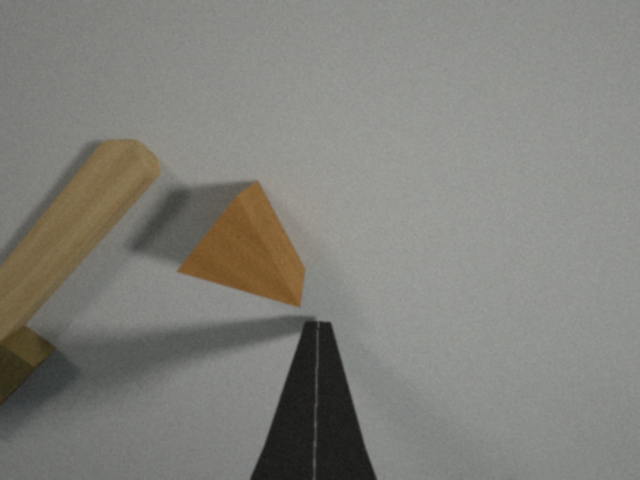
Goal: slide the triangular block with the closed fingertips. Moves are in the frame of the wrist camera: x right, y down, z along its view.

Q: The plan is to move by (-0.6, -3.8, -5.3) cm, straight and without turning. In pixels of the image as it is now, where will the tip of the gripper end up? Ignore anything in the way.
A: (295, 243)

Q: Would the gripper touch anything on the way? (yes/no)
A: yes
